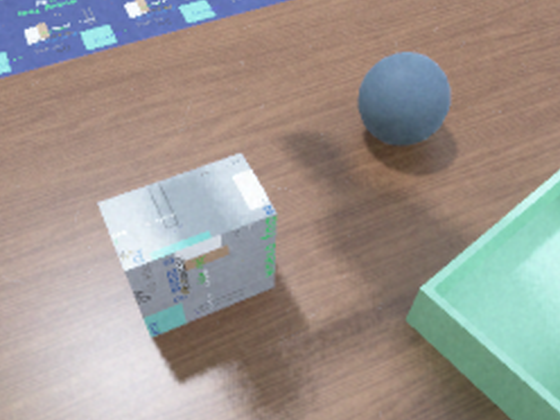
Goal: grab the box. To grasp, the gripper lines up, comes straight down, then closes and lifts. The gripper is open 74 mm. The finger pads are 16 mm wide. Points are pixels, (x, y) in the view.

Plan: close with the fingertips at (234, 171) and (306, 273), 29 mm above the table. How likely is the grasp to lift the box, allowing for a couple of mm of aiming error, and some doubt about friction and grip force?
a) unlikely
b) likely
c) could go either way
c
